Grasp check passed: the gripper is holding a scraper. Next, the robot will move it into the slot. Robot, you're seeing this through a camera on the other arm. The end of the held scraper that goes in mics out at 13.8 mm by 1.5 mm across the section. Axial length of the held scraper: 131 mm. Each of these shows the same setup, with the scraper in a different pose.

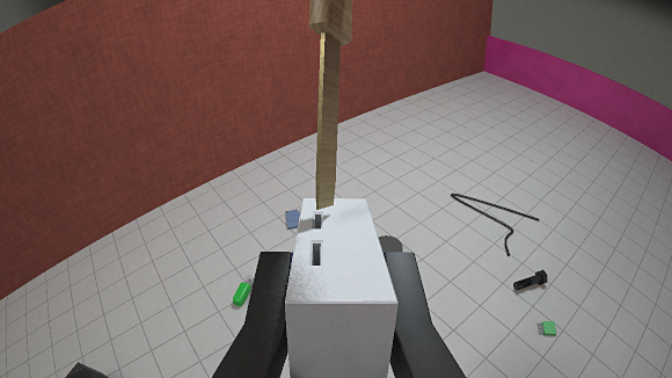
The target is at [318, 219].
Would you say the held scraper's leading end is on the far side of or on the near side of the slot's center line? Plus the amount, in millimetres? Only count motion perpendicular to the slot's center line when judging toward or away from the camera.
far side, 0.1 mm
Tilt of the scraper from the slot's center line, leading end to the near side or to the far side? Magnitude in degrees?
near side, 12°
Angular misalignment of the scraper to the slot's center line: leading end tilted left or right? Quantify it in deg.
left, 2°
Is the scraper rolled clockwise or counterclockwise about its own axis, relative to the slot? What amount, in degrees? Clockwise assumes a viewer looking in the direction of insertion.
clockwise, 24°
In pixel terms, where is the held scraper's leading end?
[325, 207]
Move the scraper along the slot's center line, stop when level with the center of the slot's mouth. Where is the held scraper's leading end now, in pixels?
[325, 219]

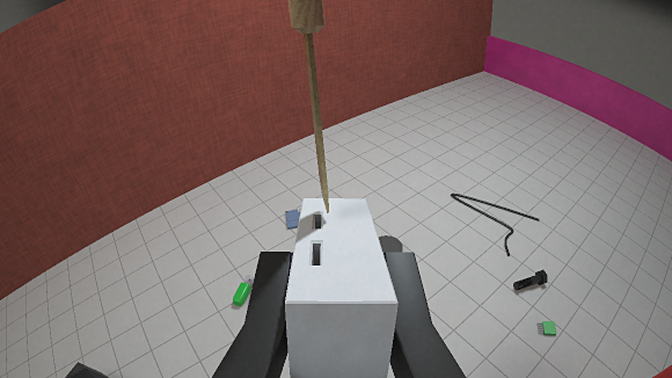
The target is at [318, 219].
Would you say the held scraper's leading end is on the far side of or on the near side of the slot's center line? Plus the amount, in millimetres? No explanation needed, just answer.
far side, 4.4 mm
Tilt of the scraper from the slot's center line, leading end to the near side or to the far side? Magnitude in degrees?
far side, 11°
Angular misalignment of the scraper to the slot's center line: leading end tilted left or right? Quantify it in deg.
right, 5°
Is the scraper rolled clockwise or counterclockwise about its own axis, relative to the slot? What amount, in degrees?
counterclockwise, 7°
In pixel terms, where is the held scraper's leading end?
[325, 203]
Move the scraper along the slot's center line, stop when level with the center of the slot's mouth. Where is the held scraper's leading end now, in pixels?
[325, 215]

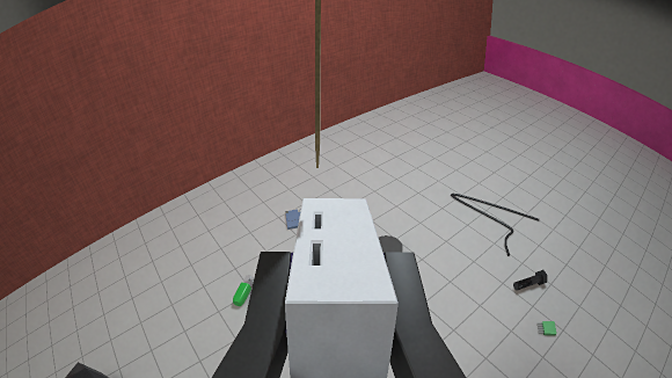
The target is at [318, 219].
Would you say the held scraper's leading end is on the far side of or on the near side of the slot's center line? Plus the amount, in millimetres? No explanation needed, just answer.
0.0 mm
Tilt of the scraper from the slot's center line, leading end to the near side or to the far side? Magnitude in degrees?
0°
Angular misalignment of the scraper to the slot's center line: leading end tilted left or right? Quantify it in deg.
0°
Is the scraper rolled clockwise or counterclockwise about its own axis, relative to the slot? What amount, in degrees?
0°
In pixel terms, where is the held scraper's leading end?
[317, 163]
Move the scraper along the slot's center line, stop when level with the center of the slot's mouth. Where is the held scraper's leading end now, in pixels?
[318, 219]

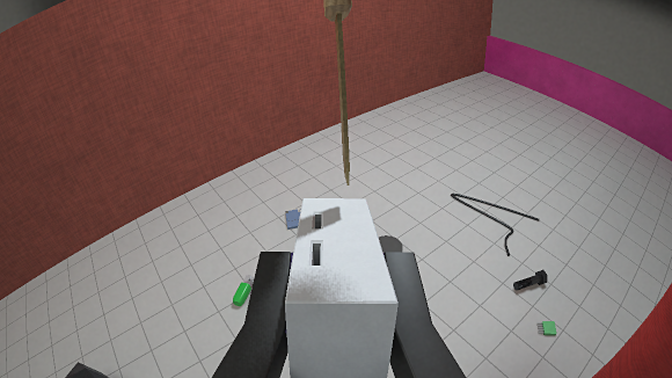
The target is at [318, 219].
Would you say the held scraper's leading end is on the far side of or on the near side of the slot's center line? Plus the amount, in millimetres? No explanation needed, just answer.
far side, 11.2 mm
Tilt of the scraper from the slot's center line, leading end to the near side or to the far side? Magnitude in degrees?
near side, 1°
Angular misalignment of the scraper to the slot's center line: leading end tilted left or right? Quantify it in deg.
right, 4°
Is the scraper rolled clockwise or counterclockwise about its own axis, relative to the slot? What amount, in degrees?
counterclockwise, 1°
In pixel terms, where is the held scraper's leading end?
[346, 180]
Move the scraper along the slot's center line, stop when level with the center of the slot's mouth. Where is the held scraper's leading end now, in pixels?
[346, 209]

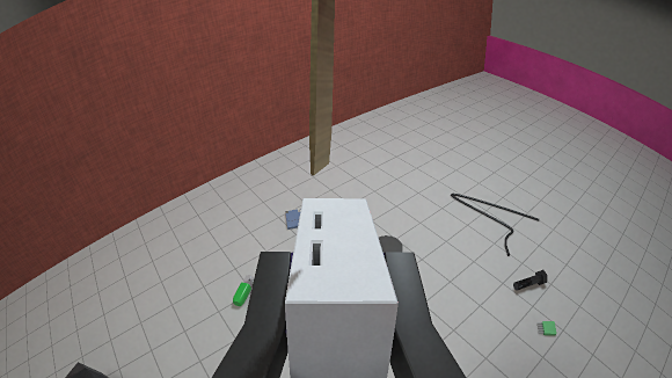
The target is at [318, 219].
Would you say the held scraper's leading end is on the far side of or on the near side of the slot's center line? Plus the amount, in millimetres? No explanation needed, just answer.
near side, 31.0 mm
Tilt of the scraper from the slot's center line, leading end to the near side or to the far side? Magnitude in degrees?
0°
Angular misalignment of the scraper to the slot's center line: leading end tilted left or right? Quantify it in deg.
left, 1°
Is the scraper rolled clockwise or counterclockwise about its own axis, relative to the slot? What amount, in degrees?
clockwise, 16°
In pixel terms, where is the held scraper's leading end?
[320, 169]
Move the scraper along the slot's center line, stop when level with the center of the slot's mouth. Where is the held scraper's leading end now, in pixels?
[320, 261]

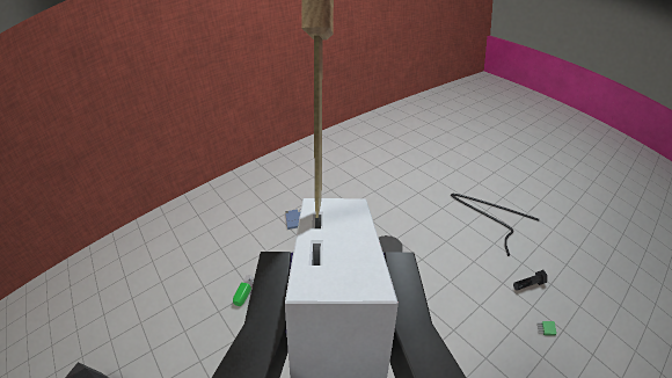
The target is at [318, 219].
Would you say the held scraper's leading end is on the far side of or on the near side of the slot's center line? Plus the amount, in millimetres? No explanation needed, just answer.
far side, 2.5 mm
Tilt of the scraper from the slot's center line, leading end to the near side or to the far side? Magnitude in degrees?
far side, 1°
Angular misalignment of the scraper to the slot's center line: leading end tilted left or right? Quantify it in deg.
0°
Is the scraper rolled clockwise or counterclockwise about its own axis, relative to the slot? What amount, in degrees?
clockwise, 4°
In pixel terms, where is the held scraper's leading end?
[318, 210]
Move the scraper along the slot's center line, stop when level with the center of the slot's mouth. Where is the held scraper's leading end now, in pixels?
[318, 217]

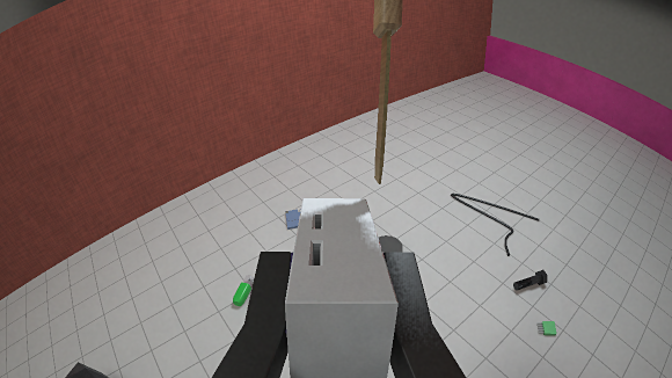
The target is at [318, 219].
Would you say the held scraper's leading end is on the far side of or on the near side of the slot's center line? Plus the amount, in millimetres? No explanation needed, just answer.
far side, 24.5 mm
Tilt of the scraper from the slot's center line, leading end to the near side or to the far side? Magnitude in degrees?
near side, 5°
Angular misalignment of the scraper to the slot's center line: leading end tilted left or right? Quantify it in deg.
left, 2°
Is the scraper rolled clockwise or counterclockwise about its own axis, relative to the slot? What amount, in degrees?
0°
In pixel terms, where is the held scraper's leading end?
[377, 181]
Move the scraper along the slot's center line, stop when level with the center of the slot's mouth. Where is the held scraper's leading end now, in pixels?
[376, 199]

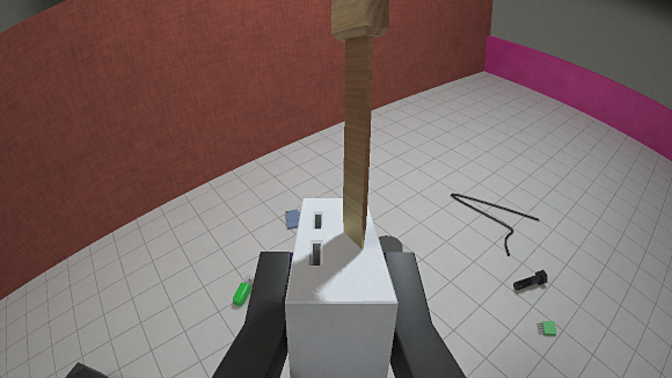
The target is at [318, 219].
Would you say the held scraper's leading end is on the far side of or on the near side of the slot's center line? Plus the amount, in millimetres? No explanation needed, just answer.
near side, 16.5 mm
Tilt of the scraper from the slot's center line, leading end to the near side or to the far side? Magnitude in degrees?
0°
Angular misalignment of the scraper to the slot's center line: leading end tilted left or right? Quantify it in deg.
0°
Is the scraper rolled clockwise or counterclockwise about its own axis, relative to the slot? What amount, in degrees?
counterclockwise, 21°
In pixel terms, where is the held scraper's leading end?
[353, 239]
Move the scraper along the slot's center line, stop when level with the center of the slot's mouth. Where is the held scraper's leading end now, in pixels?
[353, 240]
